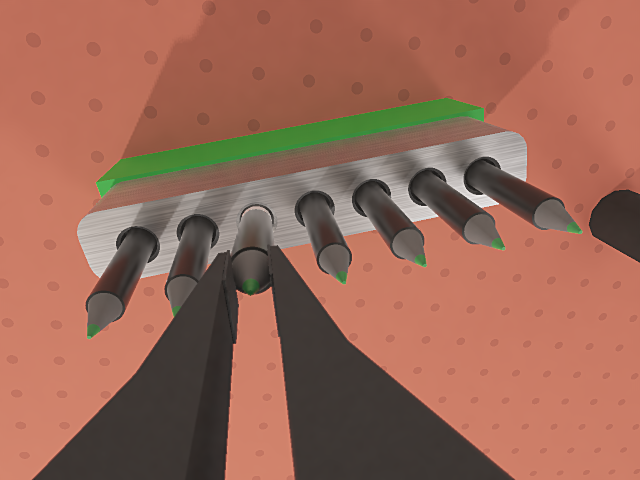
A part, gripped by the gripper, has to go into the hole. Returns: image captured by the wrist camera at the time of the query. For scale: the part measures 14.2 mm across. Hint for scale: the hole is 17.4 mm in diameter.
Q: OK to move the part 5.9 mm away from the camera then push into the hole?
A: No. Swing the part's tail end 11° away from the camera, pivoting on its leading end. Then make that move, and push it straight in.

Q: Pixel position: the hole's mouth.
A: (257, 221)

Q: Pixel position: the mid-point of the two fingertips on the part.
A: (252, 275)

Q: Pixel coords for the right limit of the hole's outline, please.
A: (274, 220)

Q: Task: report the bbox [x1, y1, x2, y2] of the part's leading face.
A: [243, 208, 269, 233]

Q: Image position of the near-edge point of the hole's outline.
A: (256, 205)

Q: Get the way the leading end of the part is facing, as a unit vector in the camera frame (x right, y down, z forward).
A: [-0.12, -0.20, 0.97]

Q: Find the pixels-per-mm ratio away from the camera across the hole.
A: 1.9

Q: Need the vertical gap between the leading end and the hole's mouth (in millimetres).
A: 14.6

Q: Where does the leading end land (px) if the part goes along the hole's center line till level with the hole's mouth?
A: (256, 210)
